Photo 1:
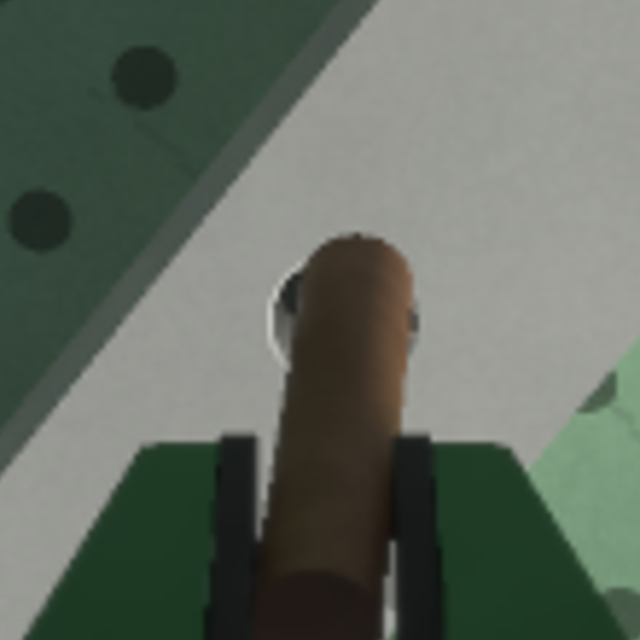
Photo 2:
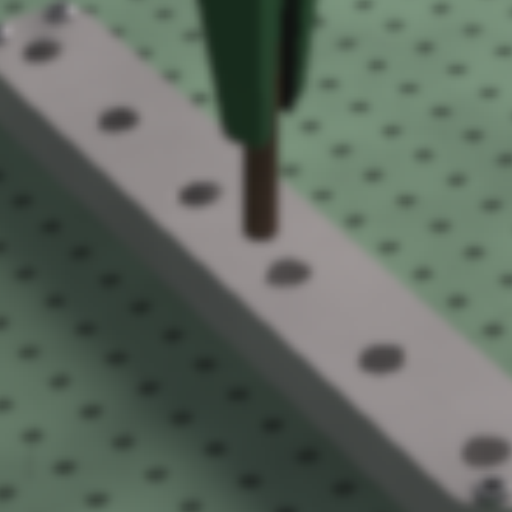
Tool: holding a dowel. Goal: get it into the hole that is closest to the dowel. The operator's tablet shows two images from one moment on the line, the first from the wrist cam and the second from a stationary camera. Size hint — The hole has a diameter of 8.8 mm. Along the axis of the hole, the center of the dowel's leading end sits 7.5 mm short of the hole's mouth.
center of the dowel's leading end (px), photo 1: (357, 285)
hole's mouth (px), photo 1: (342, 323)
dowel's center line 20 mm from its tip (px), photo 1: (338, 441)
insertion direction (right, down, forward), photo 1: [0.00, -0.28, 0.96]
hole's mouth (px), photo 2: (286, 273)
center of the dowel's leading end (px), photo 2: (259, 231)
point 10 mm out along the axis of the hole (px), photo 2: (281, 225)
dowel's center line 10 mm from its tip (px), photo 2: (259, 185)
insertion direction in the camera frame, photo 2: [0.05, 0.70, 0.72]
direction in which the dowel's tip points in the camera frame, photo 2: [-0.07, 0.62, 0.78]
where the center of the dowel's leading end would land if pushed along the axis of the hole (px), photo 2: (264, 266)
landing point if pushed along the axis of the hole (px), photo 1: (356, 249)

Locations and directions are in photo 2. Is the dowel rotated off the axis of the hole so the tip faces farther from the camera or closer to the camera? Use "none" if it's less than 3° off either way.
farther

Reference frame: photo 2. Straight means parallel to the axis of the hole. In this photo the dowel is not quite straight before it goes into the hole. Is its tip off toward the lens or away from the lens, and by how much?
Away from the lens, 7°

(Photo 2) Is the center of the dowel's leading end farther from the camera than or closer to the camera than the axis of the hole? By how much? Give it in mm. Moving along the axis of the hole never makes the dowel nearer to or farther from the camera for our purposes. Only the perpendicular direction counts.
2.9 mm farther

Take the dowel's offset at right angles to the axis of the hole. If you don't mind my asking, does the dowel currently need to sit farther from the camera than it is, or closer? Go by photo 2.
closer

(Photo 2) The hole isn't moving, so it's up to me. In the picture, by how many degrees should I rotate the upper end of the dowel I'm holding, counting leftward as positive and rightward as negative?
6°

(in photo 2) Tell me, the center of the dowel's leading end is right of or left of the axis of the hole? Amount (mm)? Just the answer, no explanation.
3.9 mm left

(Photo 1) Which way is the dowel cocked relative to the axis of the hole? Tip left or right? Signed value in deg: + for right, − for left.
4

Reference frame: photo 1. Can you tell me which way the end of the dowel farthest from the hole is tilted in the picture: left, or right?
Left
